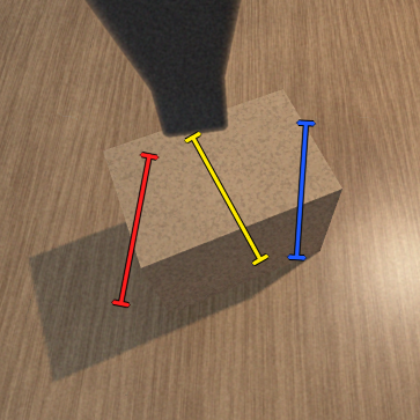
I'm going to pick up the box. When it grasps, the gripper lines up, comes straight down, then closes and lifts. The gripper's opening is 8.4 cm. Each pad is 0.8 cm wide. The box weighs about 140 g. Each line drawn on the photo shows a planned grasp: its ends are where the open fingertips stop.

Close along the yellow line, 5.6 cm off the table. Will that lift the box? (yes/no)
yes
